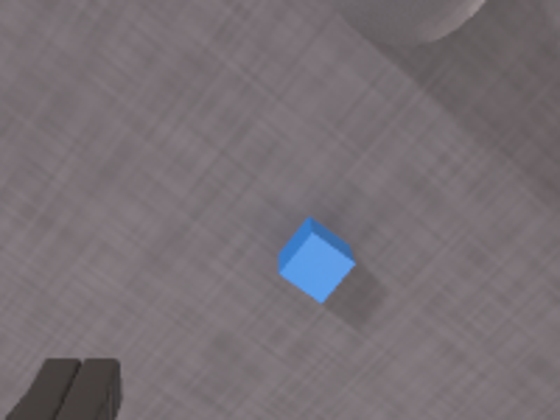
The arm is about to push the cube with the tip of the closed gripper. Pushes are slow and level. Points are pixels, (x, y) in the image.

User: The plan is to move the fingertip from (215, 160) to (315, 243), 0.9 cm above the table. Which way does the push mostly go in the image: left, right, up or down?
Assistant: right

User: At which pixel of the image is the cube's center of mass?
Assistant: (315, 259)

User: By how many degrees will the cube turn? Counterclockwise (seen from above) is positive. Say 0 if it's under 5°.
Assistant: -38
